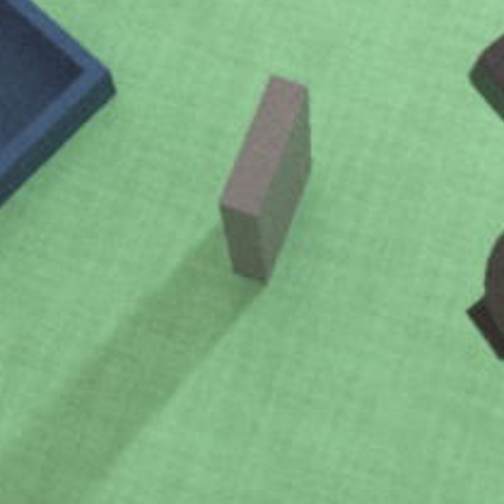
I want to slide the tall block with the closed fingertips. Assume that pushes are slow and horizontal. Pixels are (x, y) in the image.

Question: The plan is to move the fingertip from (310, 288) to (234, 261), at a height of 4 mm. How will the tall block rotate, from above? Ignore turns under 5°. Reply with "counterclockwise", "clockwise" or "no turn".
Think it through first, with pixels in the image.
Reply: In the image, it goes mostly left.
The center of mass is at (269, 184). Projected to the push's height, it's at (273, 217).
The push's line passes below the center of mass.
Pushing left, below the center of mass, turns it clockwise.
Answer: clockwise
